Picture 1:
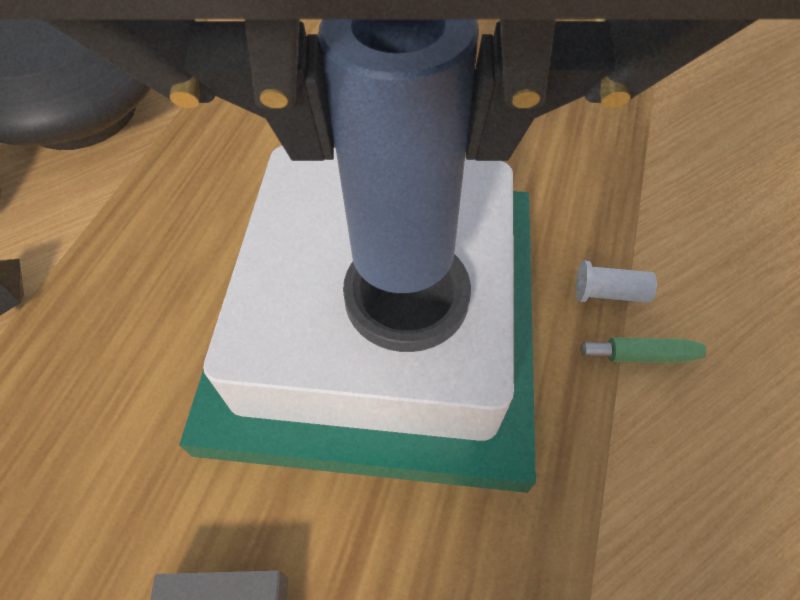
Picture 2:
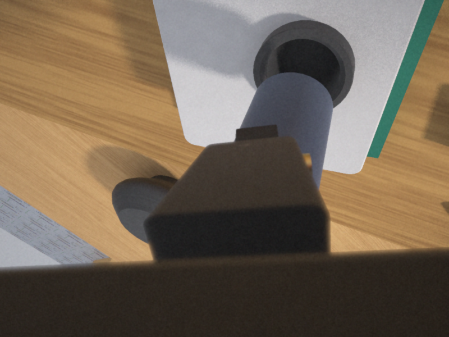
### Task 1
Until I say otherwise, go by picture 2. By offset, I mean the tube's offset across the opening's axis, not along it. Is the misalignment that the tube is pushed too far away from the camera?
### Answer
Yes
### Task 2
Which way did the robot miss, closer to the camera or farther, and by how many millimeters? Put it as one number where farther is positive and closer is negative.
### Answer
+1.3 mm
